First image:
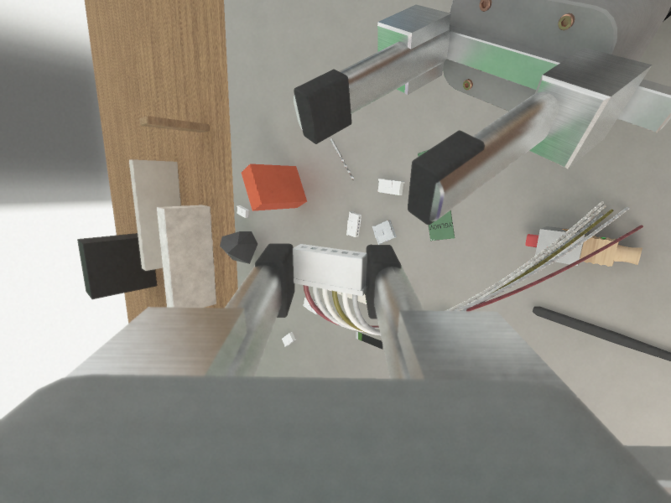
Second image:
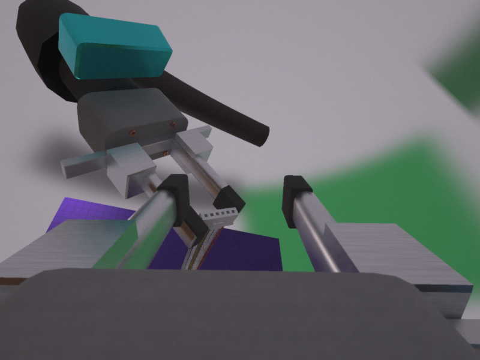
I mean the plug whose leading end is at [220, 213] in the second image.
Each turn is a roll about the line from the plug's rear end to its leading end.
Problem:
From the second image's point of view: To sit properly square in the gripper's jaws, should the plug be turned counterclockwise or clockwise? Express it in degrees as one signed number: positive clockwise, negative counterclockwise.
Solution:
-22
